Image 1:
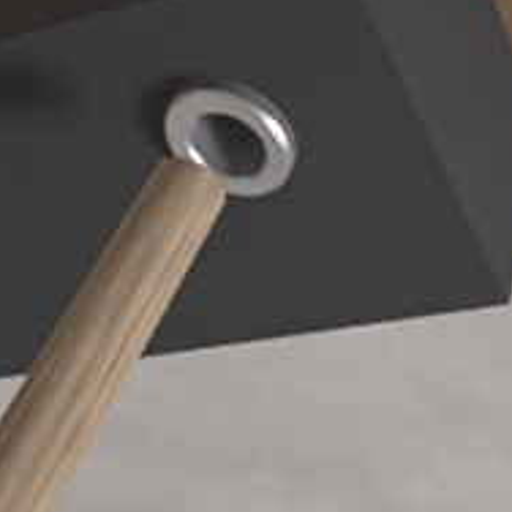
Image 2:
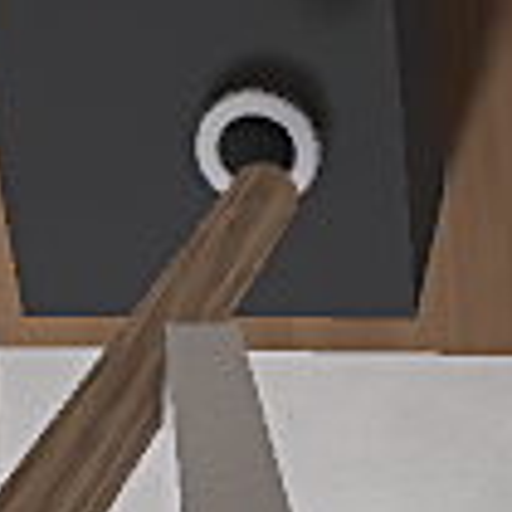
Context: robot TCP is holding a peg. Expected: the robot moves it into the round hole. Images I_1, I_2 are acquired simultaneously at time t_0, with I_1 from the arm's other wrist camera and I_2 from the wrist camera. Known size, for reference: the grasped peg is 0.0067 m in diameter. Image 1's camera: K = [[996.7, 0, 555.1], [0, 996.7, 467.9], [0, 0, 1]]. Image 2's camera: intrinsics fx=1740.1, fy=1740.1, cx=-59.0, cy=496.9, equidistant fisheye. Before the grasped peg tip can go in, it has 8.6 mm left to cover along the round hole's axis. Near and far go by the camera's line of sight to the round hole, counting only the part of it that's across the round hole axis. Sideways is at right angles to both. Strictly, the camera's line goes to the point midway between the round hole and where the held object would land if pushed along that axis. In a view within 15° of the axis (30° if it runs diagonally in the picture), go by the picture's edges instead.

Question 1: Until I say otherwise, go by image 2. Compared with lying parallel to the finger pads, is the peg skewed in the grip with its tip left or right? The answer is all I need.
Right
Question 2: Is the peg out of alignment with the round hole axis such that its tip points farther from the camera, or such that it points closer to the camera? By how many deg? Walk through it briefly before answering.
Tip at [266, 193]
50 mm back along its center line: [124, 400]
If it were straight, that would be at [143, 464]
The difference has a component of 47.6 px closer to the camera
At about 11.08 px/mm, that's 47.6 / 11.08 = 4.3 mm
Its rear end leans asin(4.3 / 50) = 5° that way, so its tip points farther from the camera
So: 5° farther
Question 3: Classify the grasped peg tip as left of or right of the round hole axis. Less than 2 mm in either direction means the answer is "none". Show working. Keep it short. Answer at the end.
Tip at [266, 193], round hole at [256, 151]
Gap along the axis ≈ 8.6 mm
Pushed straight in, it lands at [281, 159]
Its miss has a component of 26.2 px right
Scale that way ≈ 9.75 px/mm
Offset = 26.2 / 9.75 = 2.7 mm
So: Right
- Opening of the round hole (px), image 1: [227, 147]
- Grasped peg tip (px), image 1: [193, 180]
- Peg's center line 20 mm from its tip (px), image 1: [101, 337]
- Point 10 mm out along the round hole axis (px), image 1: [196, 211]
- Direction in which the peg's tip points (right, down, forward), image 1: [0.21, -0.83, 0.52]
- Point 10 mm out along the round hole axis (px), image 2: [237, 190]
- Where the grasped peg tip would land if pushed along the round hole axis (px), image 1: [220, 125]
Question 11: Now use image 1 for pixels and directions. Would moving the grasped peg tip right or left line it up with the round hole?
Right
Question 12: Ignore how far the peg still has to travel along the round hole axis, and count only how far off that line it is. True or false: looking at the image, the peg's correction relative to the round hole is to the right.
True
